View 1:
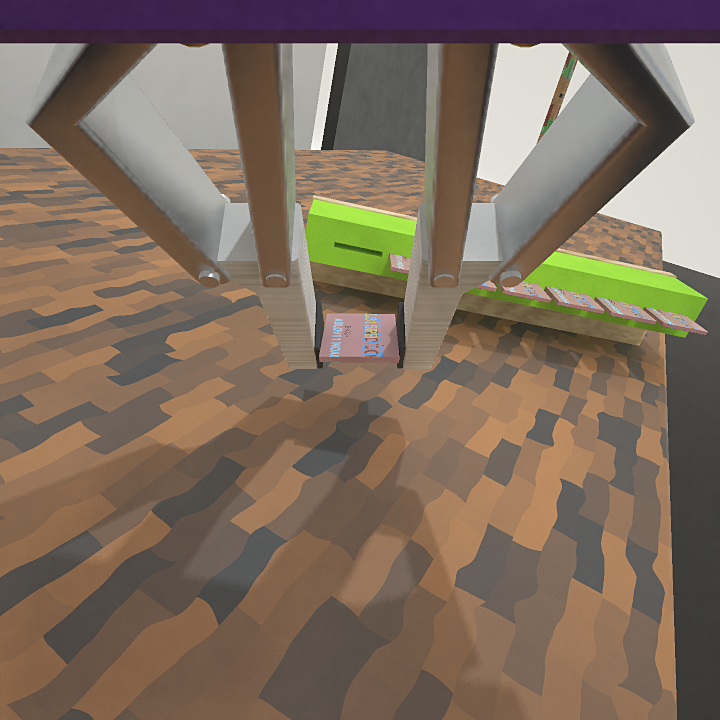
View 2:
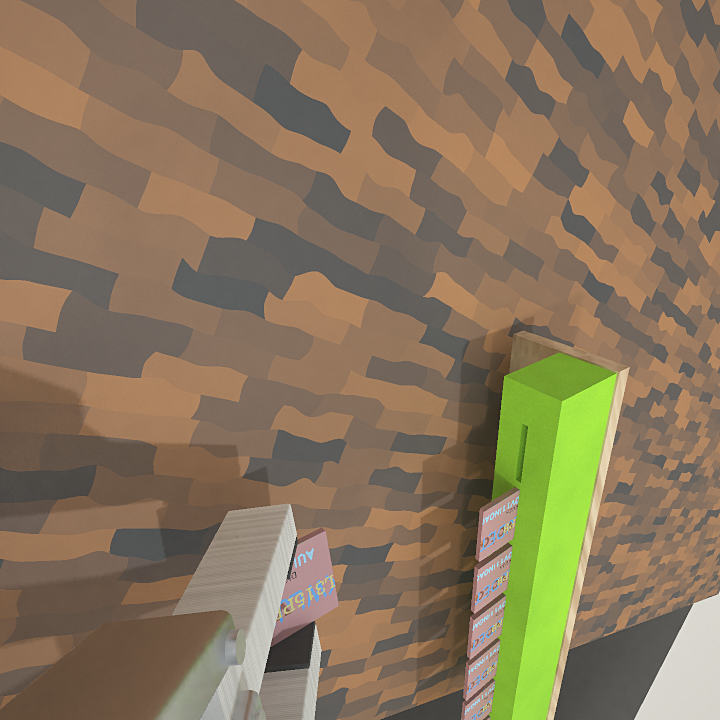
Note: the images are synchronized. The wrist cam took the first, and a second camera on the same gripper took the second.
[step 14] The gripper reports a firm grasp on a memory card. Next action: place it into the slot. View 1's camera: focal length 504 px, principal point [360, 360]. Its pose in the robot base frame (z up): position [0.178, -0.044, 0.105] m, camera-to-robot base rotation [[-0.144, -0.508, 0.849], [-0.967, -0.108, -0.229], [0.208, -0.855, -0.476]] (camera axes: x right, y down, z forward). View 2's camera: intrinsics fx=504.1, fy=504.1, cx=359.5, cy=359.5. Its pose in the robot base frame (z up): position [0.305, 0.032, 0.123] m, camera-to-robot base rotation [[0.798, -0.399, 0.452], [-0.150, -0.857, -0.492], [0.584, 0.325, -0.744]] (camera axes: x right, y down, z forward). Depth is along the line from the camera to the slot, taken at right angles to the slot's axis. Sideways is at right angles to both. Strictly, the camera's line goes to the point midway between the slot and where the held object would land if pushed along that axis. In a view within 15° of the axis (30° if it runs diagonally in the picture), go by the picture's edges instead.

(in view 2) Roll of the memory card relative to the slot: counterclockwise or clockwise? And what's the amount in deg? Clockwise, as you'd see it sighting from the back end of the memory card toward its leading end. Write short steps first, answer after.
Across its leading end, its midline runs from [324, 528] to [337, 603]
Matched to the slot, that would run from [329, 533] to [332, 598]
So it's rolled about 12° counterclockwise
So: Counterclockwise, 12 degrees

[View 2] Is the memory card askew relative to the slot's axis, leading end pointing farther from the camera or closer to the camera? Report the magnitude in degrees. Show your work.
If it were straight, the memory card would be seen about 70° from end-on
It's seen about 70° from end-on
Its back end leans 70 - 70 = 0°
So: 0 degrees

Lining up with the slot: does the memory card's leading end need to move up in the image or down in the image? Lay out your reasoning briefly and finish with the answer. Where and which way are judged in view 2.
Leading end at [330, 566], slot at [521, 453]
Gap along the axis ≈ 82.4 mm
Pushed straight in, it lands at [523, 457]
Its miss has a component of 3.7 px down in the image
Scale that way ≈ 2.92 px/mm
Offset = 3.7 / 2.92 = 1.3 mm
So: Up

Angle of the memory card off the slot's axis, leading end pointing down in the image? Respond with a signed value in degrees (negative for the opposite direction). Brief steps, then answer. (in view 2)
Leading end at [330, 566]
10 mm back along its center line: [299, 584]
If it were straight, that would be at [299, 585]
The difference has a component of 0.5 px up in the image
At about 3.99 px/mm, that's 0.5 / 3.99 = 0.1 mm
Its back end leans asin(0.1 / 10) = 1° that way, so its leading end points down in the image
So: 1
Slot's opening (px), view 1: [358, 249]
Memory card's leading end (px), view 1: [360, 316]
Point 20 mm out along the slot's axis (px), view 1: [358, 262]
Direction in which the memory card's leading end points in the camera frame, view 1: [0.02, -0.48, 0.88]
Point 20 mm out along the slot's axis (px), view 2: [483, 475]
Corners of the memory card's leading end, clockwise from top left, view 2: [322, 527], [326, 530], [339, 605], [335, 601]
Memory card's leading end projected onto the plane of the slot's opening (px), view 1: [360, 248]

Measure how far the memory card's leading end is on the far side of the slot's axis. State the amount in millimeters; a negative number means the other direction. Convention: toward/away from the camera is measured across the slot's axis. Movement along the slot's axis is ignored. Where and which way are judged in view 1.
-0.6
